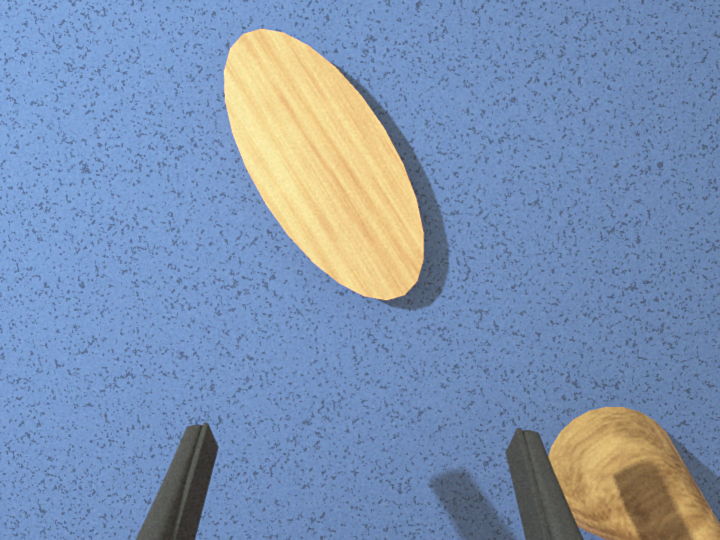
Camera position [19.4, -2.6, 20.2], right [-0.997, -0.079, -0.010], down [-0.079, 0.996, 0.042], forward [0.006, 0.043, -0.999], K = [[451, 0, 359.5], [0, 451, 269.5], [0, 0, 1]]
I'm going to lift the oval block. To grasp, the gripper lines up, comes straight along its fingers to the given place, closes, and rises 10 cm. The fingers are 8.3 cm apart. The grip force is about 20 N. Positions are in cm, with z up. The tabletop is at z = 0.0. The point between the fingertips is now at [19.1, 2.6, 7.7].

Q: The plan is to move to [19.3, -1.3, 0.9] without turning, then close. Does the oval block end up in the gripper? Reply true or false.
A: false

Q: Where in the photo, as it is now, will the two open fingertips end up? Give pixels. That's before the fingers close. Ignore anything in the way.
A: [267, 280] and [461, 283]
